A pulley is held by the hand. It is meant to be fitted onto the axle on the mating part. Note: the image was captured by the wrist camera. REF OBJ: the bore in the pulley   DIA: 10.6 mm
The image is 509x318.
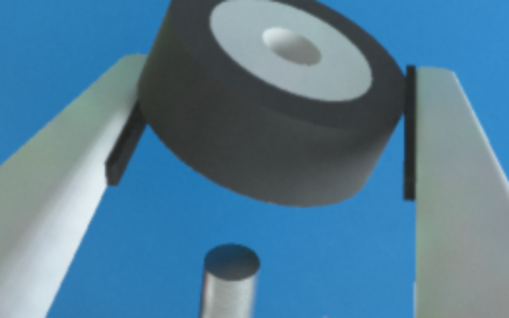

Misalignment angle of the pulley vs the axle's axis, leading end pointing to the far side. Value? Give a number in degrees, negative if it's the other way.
1

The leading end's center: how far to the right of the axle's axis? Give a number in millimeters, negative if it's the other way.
1.4

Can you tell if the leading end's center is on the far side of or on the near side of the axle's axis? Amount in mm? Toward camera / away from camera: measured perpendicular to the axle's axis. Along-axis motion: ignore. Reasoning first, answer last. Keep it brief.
Leading end at (256, 123), axle at (232, 262)
Gap along the axis ≈ 22.9 mm
Pushed straight on, it lands at (243, 230)
Its miss has a component of 32.0 px to the far side
Scale that way ≈ 3.71 px/mm
Offset = 32.0 / 3.71 = 8.6 mm
So: 8.6 mm to the far side

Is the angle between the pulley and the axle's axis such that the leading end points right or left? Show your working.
Leading end at (256, 123)
10 mm back along its center line: (278, 76)
If it were straight, that would be at (262, 72)
The difference has a component of 16.3 px right
At about 5.9 px/mm, that's 16.3 / 5.9 = 2.8 mm
Its back end leans asin(2.8 / 10) = 16° that way, so its leading end points left
So: left

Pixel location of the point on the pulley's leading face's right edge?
(369, 162)

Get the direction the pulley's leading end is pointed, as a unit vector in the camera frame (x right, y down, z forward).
[-0.41, 0.85, 0.33]

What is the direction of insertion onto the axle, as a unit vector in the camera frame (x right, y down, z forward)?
[-0.14, 0.92, 0.36]

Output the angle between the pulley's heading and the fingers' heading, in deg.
91

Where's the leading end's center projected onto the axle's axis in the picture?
(244, 150)

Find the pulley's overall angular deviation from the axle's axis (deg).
16
